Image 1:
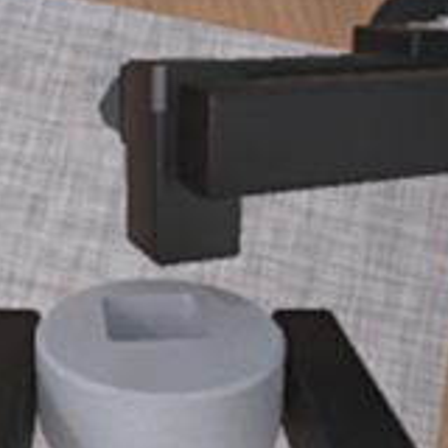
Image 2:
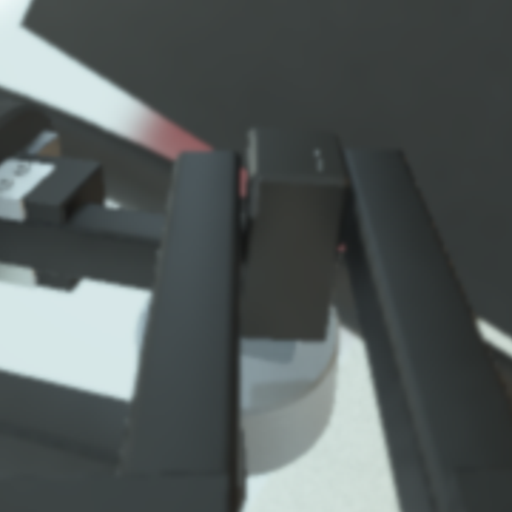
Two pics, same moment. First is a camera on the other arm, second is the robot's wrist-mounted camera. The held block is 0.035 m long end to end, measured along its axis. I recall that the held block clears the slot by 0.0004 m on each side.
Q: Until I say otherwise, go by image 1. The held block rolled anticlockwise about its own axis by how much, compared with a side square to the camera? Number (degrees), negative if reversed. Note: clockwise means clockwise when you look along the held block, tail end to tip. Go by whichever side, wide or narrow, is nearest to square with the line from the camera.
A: 24
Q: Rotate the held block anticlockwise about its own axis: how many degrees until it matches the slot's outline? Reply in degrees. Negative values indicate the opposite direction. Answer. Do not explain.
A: -14
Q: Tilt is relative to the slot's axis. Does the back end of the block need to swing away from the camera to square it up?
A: No
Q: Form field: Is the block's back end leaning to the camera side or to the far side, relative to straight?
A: The back end leans 3° to the far side.
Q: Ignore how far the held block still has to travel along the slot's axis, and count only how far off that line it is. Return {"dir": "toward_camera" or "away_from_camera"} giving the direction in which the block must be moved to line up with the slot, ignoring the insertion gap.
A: {"dir": "toward_camera"}
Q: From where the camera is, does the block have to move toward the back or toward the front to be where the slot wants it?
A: front
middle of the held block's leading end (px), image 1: (181, 250)
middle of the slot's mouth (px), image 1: (153, 315)
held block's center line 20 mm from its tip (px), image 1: (181, 144)
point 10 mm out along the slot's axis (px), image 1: (153, 263)
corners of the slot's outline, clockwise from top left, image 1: (101, 296), (191, 292), (212, 337), (107, 342)
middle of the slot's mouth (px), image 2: (257, 323)
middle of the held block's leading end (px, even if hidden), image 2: (279, 309)
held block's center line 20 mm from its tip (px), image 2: (289, 223)
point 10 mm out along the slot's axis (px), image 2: (258, 284)
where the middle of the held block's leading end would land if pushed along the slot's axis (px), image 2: (277, 350)
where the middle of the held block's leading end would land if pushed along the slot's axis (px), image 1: (180, 300)
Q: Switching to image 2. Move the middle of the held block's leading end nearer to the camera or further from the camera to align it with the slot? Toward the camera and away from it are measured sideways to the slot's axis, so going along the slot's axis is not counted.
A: further
